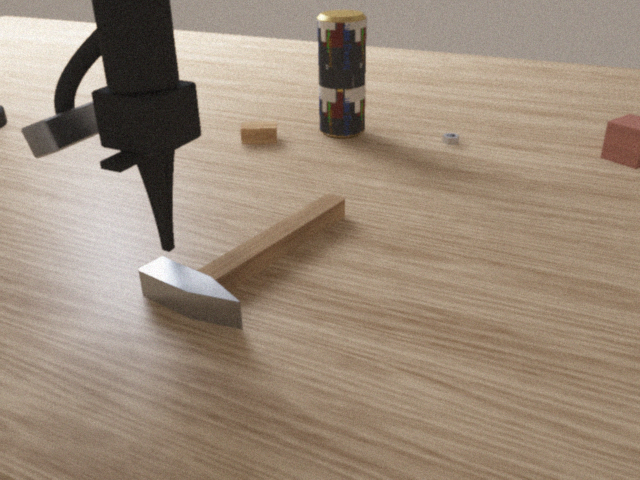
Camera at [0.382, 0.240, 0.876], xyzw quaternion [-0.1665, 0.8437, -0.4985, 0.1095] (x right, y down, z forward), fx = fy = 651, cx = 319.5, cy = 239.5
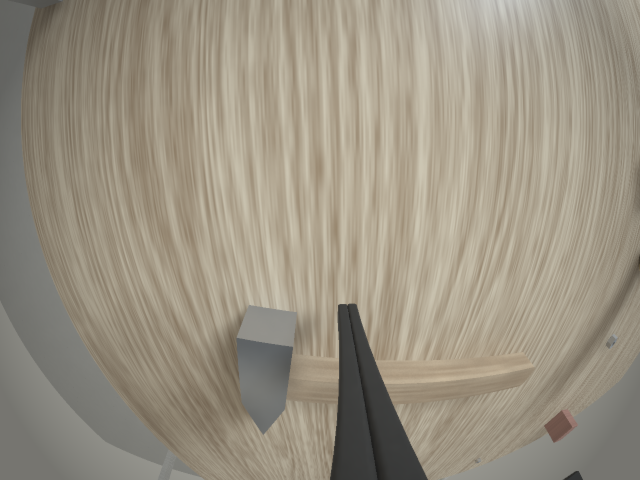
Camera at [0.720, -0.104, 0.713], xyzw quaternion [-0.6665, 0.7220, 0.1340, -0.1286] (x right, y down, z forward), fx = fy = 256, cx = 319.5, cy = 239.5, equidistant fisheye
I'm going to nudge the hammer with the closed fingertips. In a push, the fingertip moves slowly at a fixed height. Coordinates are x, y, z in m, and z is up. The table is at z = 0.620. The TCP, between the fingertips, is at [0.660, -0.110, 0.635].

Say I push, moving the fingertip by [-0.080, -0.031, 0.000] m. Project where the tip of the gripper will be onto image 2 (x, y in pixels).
[400, 408]

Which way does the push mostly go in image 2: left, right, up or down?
down

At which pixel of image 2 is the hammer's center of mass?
[287, 377]

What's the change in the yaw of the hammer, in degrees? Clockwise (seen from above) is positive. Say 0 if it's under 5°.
23

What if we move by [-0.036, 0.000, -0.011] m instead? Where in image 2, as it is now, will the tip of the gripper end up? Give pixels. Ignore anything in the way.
[346, 352]

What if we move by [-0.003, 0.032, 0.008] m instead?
[262, 334]
